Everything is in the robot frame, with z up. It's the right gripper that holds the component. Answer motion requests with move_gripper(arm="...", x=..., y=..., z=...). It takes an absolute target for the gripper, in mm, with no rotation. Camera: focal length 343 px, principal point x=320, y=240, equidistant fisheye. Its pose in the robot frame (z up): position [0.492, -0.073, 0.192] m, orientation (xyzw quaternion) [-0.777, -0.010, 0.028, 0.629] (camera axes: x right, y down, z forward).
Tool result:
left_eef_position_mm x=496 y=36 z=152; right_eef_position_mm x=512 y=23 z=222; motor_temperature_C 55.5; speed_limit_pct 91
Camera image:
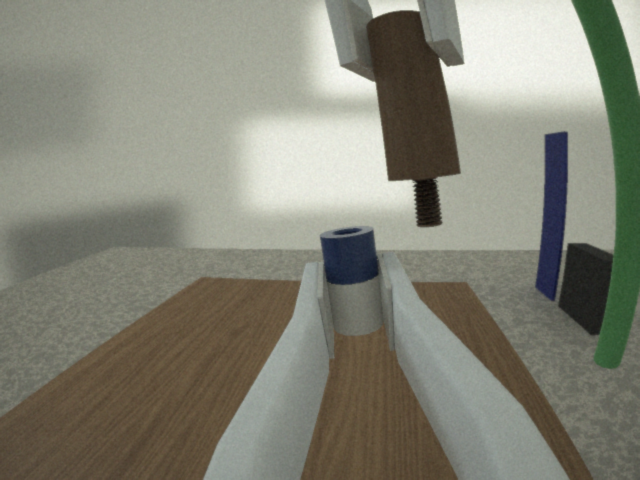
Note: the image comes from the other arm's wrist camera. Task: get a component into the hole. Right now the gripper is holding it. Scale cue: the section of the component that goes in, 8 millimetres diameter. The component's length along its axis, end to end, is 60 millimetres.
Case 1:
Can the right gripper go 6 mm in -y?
move_gripper(arm="right", x=512, y=17, z=222)

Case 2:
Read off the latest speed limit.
91%
